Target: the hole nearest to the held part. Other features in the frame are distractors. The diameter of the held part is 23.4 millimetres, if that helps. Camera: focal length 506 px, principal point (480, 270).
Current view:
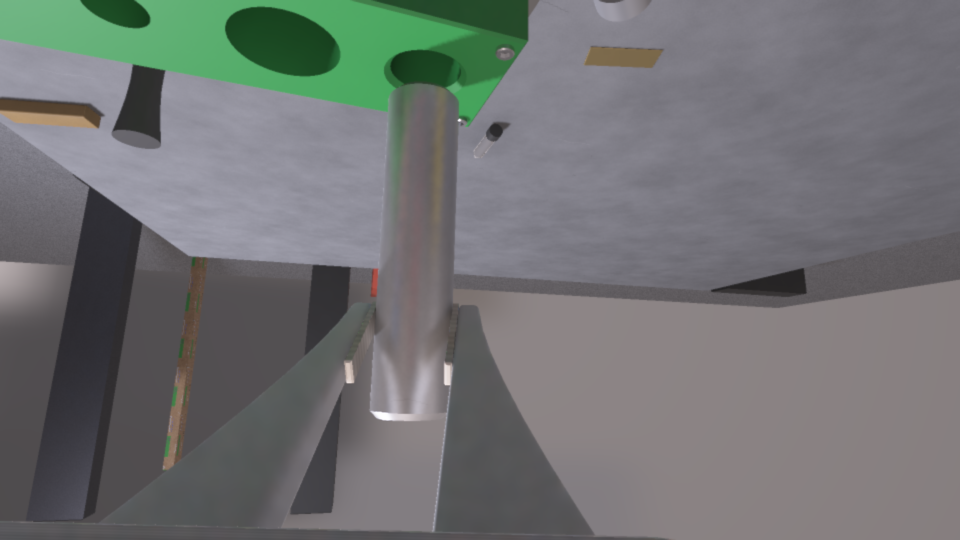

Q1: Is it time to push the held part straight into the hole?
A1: Yes. It's lined up and straight, so guide it straight in.
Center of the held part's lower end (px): (424, 97)
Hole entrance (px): (425, 75)
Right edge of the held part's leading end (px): (453, 99)
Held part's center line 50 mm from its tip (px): (417, 242)
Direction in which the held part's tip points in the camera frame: [0.02, -0.98, 0.19]
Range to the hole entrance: 18.4 cm
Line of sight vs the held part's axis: 61°
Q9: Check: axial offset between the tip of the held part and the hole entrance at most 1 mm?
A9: No
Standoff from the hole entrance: 0.008 m
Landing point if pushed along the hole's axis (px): (425, 75)
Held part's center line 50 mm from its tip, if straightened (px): (417, 241)
